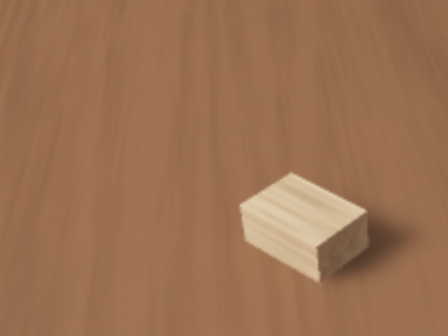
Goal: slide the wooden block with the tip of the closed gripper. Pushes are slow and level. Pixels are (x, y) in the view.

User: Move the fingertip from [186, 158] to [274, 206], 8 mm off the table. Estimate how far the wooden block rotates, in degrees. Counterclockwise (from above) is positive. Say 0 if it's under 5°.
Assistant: 0

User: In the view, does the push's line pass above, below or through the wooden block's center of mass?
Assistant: Through it

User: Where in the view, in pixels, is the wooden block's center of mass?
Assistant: [305, 225]

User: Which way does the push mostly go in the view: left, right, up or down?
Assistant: right
